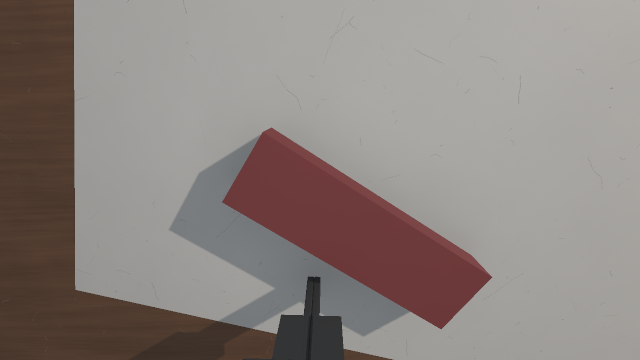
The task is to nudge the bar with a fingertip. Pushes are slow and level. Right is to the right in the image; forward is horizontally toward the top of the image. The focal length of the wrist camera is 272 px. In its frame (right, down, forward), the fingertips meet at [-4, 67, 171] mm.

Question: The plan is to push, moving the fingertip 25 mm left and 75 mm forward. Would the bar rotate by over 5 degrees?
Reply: Yes.

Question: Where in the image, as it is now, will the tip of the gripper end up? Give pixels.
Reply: [268, 170]

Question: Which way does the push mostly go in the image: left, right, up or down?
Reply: up

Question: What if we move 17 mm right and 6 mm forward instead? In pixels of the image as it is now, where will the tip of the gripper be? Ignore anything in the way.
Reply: [341, 279]

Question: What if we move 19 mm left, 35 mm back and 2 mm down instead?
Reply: [286, 328]

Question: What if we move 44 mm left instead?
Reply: [243, 285]
